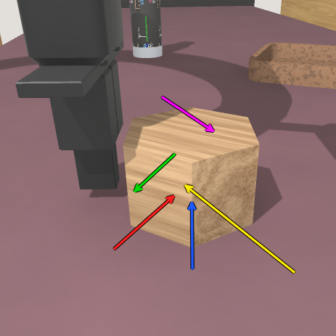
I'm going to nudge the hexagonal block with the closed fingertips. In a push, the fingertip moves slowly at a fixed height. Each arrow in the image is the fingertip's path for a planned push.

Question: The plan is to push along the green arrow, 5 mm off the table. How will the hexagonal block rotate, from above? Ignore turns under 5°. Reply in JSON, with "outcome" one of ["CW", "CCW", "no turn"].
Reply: {"outcome": "CCW"}
